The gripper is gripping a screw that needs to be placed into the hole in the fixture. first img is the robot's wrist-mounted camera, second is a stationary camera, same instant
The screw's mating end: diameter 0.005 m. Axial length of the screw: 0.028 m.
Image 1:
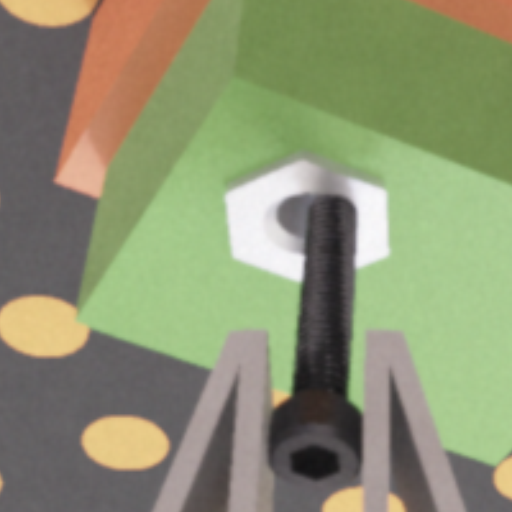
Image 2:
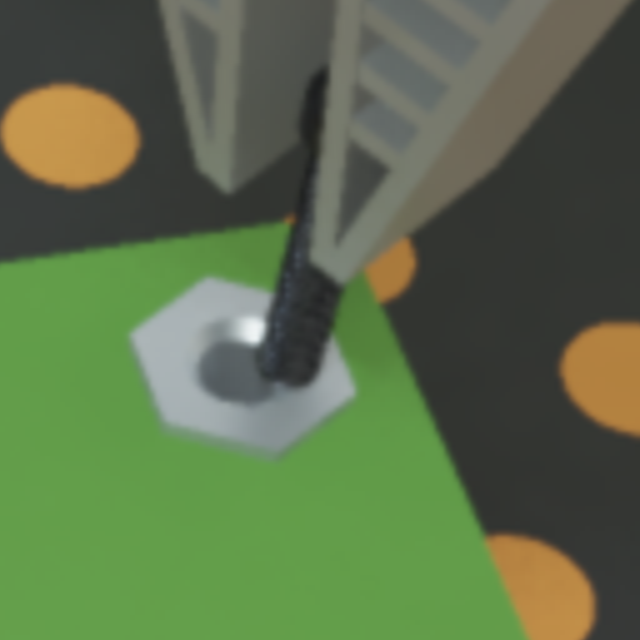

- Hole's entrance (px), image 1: [307, 224]
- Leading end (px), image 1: [333, 212]
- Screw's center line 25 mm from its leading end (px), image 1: [317, 431]
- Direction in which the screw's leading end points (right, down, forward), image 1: [0.02, -0.51, 0.86]
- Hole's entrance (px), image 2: [242, 362]
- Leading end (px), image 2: [286, 366]
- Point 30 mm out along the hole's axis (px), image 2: [309, 84]
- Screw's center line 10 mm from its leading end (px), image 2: [313, 273]
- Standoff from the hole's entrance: 0 mm
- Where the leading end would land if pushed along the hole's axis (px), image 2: [286, 369]
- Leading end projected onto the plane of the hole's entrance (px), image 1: [333, 209]

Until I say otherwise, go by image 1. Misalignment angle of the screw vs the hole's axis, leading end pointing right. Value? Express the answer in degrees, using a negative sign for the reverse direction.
1

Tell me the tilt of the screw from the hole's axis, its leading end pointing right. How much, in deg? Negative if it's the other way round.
1

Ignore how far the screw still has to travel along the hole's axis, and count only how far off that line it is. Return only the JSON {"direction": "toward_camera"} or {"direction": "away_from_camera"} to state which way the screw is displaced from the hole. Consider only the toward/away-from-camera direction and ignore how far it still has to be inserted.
{"direction": "toward_camera"}

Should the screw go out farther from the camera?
Yes

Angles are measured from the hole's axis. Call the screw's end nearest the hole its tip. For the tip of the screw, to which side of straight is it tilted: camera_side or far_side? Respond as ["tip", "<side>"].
["tip", "far_side"]
